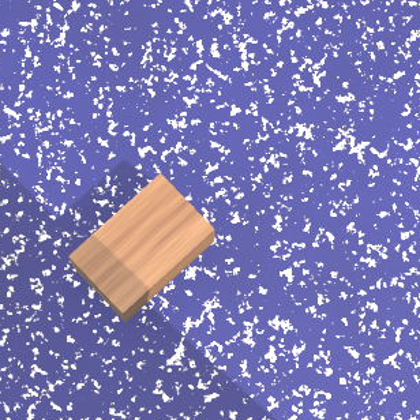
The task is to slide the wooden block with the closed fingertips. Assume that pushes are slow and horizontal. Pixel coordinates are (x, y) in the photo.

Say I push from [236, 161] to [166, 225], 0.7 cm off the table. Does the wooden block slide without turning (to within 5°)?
Yes
